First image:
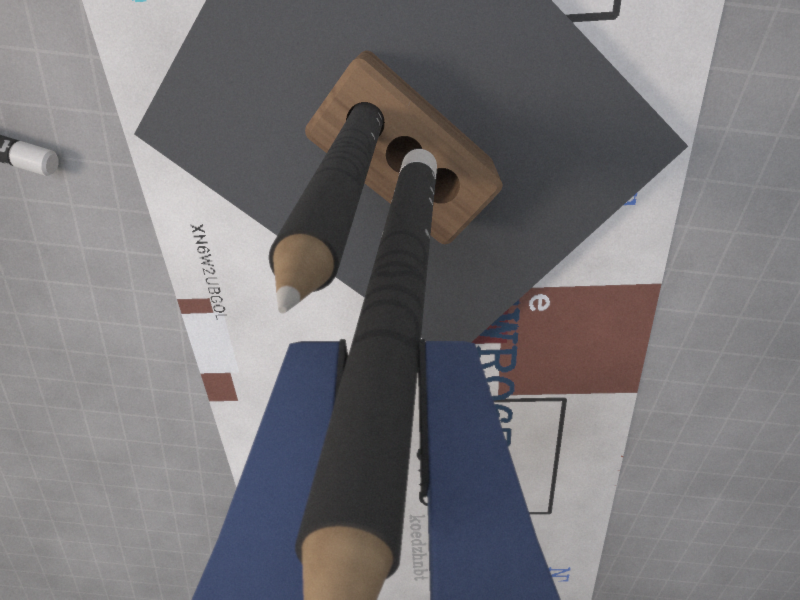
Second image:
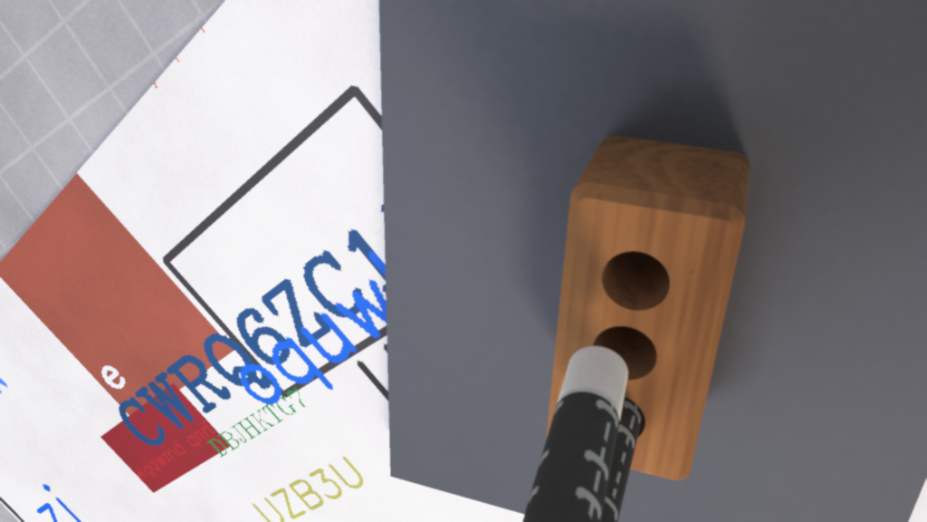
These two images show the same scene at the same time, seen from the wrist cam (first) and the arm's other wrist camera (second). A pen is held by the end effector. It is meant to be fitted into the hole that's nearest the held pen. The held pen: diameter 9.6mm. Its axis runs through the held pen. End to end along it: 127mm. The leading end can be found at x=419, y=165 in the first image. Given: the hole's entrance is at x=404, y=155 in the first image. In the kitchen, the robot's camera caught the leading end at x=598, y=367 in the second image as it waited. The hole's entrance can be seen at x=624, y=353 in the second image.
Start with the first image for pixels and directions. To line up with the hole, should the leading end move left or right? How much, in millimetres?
4 mm left
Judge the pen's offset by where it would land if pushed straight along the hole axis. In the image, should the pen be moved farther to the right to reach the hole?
No
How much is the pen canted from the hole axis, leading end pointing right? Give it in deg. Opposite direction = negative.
3
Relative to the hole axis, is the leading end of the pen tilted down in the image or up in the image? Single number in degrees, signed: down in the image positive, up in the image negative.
-1
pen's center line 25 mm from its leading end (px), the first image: x=413, y=197
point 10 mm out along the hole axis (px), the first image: x=403, y=164
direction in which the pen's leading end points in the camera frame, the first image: [0.09, -0.52, 0.85]
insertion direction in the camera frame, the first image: [0.04, -0.51, 0.86]
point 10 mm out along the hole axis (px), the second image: x=614, y=386
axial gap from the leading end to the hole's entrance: 10 mm
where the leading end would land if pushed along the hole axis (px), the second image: x=610, y=333
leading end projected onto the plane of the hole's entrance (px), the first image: x=419, y=155
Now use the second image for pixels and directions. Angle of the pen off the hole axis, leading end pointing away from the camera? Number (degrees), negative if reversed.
-1
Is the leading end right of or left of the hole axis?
left
